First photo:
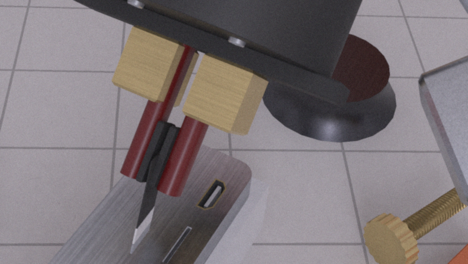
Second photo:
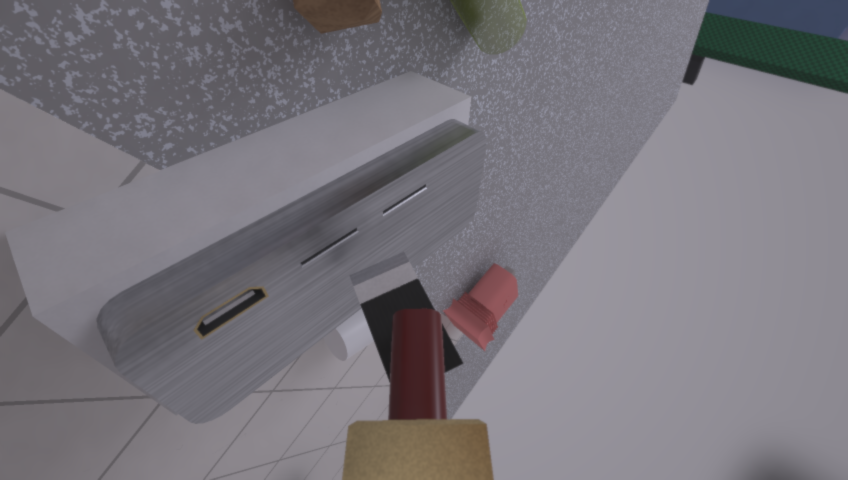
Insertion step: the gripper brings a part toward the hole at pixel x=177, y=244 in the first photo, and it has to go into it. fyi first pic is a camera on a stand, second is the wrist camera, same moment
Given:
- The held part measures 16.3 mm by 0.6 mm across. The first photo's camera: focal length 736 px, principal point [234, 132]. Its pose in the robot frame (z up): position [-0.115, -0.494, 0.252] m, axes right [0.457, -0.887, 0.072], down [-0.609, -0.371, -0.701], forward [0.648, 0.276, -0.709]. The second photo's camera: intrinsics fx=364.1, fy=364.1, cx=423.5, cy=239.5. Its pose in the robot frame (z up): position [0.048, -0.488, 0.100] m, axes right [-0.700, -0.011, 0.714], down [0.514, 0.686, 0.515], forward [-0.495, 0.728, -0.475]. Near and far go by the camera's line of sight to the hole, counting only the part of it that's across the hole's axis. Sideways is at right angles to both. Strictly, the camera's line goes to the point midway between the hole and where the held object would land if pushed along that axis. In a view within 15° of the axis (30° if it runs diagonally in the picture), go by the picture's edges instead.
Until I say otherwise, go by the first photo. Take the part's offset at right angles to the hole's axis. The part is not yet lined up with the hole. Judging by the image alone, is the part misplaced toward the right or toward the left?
Toward the left
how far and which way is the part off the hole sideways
12.9 mm left
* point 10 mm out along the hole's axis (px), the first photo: [178, 227]
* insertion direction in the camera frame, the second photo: [-0.71, -0.52, 0.47]
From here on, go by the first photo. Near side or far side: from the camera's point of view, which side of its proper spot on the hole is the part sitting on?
Near side
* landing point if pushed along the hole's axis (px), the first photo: [140, 251]
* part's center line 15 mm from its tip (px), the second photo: [396, 306]
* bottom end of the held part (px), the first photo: [139, 241]
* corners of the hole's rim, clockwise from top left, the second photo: [301, 263], [357, 227], [357, 231], [302, 266]
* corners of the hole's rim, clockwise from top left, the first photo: [187, 227], [191, 228], [166, 262], [163, 261]
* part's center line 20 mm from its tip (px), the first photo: [151, 191]
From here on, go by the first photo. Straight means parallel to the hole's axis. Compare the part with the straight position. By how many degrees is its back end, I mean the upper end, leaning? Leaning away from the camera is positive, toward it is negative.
+19°
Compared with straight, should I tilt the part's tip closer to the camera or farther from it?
Farther from the camera.
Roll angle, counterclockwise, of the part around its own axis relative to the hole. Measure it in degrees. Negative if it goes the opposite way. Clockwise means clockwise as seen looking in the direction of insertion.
9
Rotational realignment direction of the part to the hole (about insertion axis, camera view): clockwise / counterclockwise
clockwise
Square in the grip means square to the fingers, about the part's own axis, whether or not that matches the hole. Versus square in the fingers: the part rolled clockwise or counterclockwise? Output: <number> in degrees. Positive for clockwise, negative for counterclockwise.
-9
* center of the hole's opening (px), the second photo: [331, 246]
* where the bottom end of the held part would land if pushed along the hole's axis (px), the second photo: [363, 252]
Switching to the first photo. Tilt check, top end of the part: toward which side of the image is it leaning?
Right
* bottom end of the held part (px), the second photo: [377, 263]
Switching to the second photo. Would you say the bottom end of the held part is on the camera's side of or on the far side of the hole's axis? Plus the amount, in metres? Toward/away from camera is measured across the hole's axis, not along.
far side, 0.0125 m
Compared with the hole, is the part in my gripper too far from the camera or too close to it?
It's too far from the camera.
